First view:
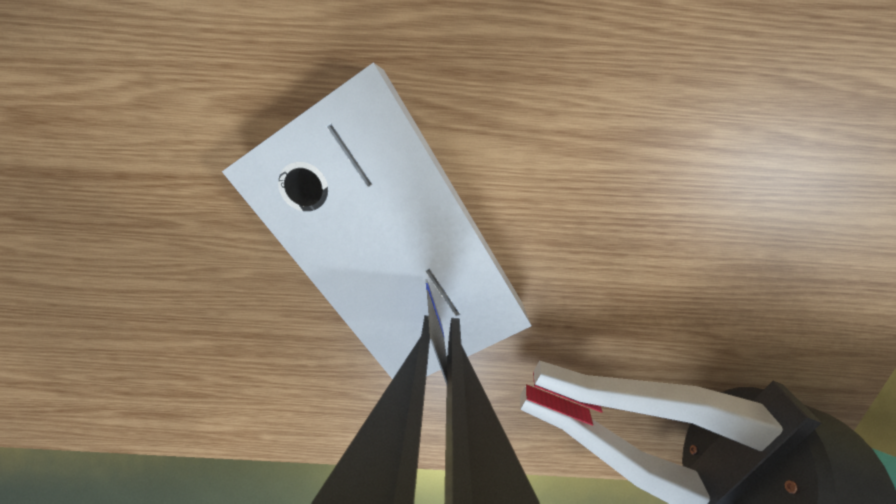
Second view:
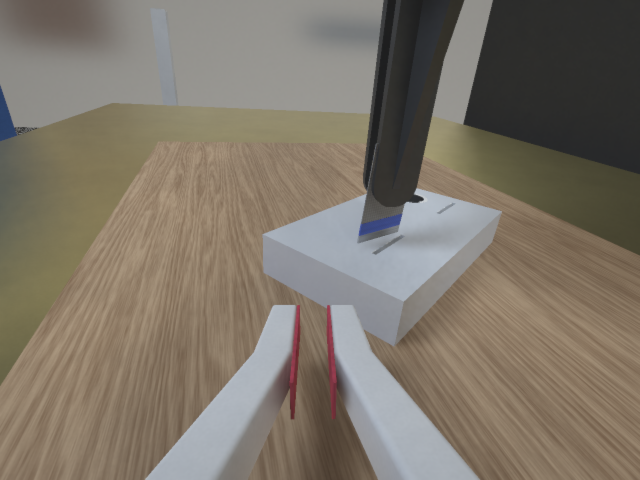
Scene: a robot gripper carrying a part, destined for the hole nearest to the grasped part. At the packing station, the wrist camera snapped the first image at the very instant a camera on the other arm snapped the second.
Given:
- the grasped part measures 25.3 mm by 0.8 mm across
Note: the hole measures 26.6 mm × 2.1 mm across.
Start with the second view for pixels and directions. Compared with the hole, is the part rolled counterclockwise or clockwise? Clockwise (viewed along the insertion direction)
Clockwise

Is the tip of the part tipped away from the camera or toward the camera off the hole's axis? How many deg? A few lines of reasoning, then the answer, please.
Tip at (378, 237)
10 mm back along its center line: (382, 218)
If it were straight, that would be at (381, 217)
The difference has a component of 0.6 px toward the camera
At about 0.82 px/mm, that's 0.6 / 0.82 = 0.7 mm
Its tail end leans asin(0.7 / 10) = 4° that way, so its tip points away from the camera
Final answer: 4° away

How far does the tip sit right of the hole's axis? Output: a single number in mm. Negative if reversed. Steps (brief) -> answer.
Tip at (378, 237), hole at (389, 244)
Gap along the axis ≈ 2.1 mm
Pushed straight in, it lands at (377, 241)
Its miss has a component of 11.7 px left
Scale that way ≈ 2.16 px/mm
Offset = 11.7 / 2.16 = 5.4 mm
Final answer: -5.4

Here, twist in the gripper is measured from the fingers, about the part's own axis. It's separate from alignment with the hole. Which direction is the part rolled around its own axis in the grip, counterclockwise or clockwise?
Counterclockwise
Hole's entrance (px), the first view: (443, 293)
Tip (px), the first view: (434, 303)
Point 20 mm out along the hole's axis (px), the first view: (442, 317)
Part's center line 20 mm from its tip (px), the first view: (437, 328)
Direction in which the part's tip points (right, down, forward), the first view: [-0.08, -0.36, 0.93]
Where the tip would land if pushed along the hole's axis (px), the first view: (434, 301)
